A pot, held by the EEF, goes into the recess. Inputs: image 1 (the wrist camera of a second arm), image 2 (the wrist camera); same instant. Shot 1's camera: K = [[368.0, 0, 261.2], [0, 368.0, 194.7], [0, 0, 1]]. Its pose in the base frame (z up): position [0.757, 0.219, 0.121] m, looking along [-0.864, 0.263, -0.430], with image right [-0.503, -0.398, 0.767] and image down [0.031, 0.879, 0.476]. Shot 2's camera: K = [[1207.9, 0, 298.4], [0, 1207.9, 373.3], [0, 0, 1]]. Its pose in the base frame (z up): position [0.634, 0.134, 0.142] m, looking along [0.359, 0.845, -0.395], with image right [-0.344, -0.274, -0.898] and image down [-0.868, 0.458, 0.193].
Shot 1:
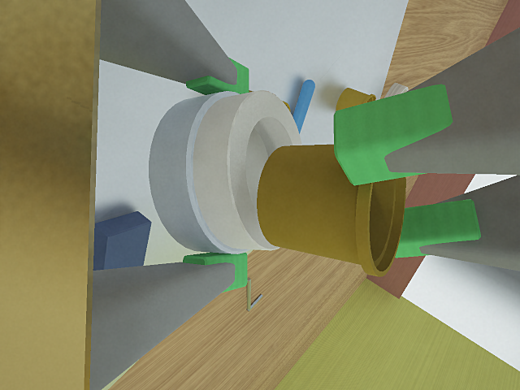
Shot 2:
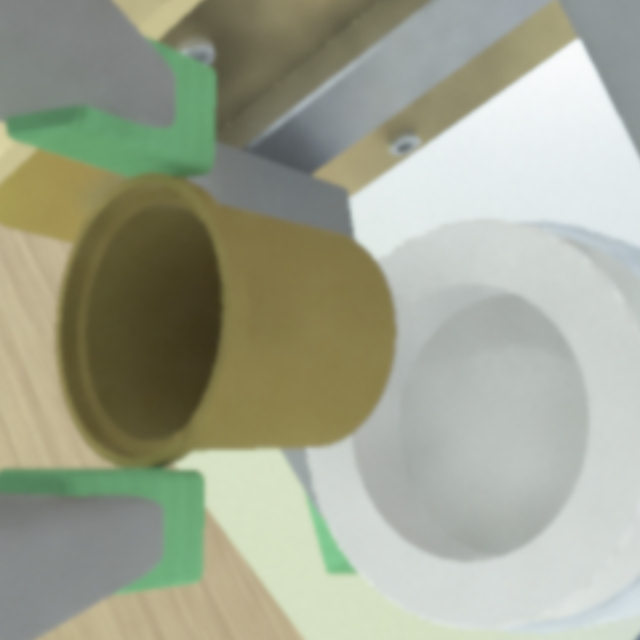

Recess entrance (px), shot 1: (274, 170)
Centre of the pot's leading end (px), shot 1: (284, 196)
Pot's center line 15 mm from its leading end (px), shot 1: (348, 202)
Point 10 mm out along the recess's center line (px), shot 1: (308, 168)
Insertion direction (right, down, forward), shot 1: [-0.86, 0.03, 0.50]
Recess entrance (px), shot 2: (461, 421)
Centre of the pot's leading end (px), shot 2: (315, 339)
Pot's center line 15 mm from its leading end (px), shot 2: (204, 327)
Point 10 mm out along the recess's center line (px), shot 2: (406, 418)
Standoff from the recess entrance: 9 mm
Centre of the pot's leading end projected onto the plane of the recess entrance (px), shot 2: (369, 346)
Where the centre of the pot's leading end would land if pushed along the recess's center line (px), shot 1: (249, 197)
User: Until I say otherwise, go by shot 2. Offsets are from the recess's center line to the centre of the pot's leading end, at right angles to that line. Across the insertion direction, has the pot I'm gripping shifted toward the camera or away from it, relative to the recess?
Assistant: It has shifted away from the camera.
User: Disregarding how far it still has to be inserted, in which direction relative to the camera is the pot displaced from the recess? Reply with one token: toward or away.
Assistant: away
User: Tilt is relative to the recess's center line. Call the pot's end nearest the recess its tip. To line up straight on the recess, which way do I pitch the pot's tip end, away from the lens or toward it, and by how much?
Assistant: Away from the lens, 7°
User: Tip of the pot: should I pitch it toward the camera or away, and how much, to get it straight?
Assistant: Away, 7°
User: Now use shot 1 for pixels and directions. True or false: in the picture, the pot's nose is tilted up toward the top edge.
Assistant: True
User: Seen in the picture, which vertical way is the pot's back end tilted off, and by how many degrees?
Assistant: Down, 6°
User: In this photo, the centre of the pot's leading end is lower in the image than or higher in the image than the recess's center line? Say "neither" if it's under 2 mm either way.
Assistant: Lower
